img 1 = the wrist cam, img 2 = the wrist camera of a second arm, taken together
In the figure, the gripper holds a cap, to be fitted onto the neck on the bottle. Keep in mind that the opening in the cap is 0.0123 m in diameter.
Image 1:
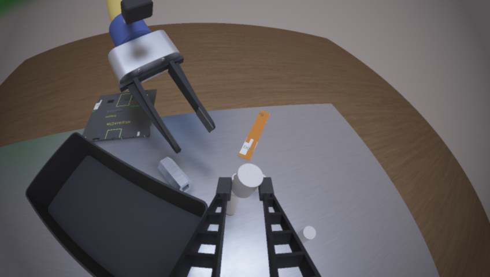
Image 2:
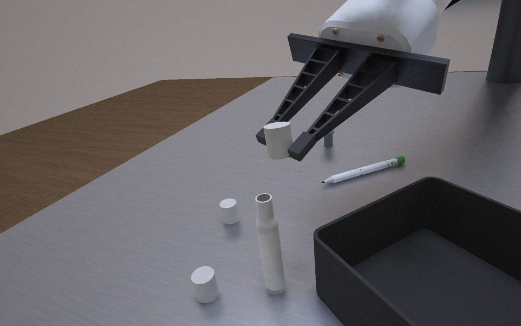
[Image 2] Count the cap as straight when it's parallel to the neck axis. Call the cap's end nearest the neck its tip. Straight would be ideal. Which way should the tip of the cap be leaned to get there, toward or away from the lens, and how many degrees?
Away from the lens, 7°

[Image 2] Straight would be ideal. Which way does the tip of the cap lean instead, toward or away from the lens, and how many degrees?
Toward the lens, 7°

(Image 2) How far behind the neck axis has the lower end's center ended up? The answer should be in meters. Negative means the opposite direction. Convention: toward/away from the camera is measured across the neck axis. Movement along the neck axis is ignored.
0.0144

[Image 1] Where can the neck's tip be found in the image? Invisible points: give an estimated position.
[238, 178]

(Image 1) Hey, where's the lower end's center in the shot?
[242, 187]

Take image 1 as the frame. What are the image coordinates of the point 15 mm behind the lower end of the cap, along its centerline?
[248, 178]

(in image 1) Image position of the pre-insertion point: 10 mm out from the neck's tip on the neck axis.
[239, 171]

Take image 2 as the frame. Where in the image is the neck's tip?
[263, 197]

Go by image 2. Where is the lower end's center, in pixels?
[281, 155]

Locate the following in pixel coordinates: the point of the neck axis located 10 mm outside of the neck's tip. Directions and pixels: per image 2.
[261, 183]

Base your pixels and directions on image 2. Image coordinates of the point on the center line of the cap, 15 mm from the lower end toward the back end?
[277, 132]

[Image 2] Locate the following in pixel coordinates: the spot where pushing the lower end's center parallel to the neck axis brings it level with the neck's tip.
[283, 183]

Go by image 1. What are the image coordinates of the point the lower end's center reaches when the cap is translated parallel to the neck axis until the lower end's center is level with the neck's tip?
[238, 199]

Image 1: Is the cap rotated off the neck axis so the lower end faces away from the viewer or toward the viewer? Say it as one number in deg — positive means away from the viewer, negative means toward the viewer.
2
